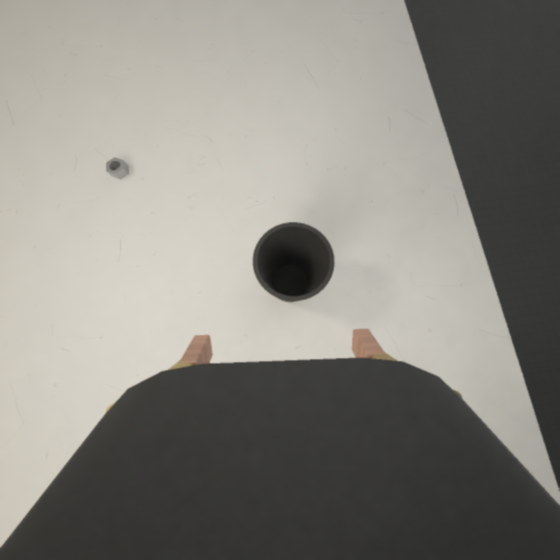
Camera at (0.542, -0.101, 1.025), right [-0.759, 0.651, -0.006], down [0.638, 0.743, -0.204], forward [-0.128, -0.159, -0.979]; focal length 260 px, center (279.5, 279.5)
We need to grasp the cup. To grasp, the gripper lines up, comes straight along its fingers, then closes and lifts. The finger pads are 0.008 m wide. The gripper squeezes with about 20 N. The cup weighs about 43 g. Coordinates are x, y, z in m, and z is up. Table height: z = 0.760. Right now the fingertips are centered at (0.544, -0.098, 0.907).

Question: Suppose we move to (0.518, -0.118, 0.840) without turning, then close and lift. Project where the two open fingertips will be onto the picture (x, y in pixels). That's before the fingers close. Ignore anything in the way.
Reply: (247, 296) and (333, 293)

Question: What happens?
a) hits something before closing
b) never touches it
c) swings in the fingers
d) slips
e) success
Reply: d

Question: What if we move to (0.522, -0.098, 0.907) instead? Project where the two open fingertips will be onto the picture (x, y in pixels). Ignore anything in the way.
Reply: (249, 313) and (386, 307)

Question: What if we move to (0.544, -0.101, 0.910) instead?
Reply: (205, 339) and (348, 334)

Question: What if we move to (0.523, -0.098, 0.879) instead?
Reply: (254, 318) and (365, 314)

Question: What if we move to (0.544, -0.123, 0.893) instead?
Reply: (189, 306) and (311, 301)
